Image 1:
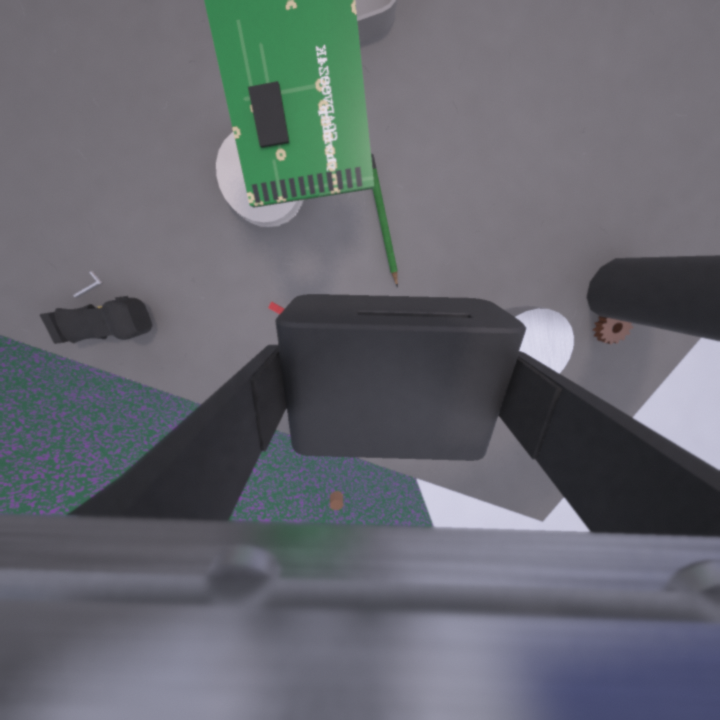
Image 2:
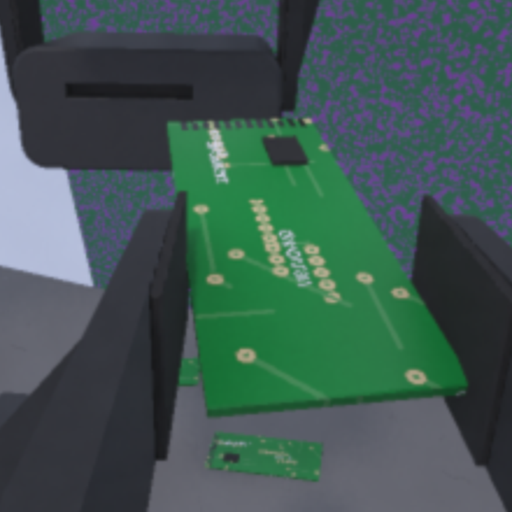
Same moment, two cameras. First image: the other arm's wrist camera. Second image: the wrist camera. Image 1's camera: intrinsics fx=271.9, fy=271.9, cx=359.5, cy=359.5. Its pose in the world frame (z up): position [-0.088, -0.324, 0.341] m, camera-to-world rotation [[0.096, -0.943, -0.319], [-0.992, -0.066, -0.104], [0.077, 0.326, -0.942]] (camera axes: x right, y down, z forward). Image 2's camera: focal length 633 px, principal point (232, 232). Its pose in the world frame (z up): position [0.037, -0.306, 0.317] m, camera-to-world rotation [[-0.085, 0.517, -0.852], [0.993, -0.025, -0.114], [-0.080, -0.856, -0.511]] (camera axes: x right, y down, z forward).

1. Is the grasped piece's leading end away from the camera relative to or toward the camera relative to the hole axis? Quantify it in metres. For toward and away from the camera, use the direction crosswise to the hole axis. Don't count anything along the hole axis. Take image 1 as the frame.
0.001 m away
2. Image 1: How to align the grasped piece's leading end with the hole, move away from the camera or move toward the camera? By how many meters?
0.001 m toward
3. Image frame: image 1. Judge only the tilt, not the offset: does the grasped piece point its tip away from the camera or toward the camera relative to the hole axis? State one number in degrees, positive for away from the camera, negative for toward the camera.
-10.8
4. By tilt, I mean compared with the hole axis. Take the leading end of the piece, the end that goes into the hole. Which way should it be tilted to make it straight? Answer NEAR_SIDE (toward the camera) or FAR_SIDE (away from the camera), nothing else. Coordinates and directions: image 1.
FAR_SIDE
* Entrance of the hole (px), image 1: (414, 314)
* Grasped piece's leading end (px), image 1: (311, 197)
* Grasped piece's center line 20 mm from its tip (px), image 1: (293, 82)
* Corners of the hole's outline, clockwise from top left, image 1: (357, 310), (468, 313), (473, 317), (357, 314)
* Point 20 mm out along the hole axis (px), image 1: (424, 225)
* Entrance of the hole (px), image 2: (129, 91)
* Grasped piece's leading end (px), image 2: (239, 123)
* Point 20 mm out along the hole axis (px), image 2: (112, 109)
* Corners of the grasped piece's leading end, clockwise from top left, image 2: (167, 121), (309, 117), (308, 125), (167, 129)
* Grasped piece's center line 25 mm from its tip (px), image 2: (263, 187)
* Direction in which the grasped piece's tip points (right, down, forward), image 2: [-0.14, -0.54, 0.83]
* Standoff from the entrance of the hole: 0.025 m
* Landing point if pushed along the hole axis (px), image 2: (239, 99)
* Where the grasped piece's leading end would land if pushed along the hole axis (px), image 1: (317, 310)
